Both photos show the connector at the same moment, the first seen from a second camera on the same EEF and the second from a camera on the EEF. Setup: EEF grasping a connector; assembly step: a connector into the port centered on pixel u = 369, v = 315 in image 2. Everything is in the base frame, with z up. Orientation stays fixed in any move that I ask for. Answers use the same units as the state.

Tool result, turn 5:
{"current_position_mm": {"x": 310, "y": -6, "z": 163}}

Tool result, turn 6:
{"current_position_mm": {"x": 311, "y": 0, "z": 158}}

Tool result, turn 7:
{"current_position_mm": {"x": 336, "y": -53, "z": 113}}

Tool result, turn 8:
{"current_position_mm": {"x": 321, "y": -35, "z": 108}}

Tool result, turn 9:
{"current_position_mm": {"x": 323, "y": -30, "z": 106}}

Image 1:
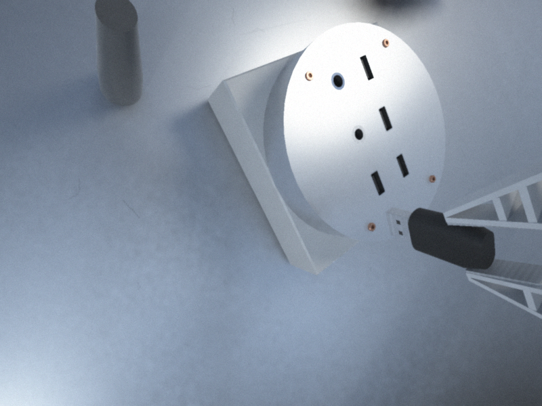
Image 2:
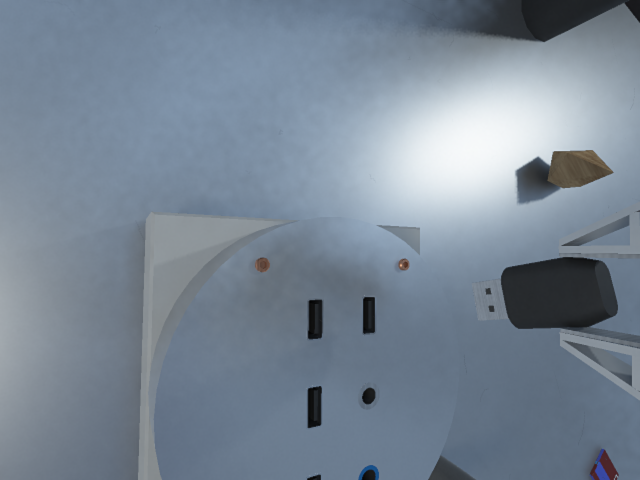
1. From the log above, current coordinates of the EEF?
{"x": 323, "y": -30, "z": 106}
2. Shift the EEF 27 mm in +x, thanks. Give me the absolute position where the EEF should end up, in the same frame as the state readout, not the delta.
{"x": 350, "y": -30, "z": 106}
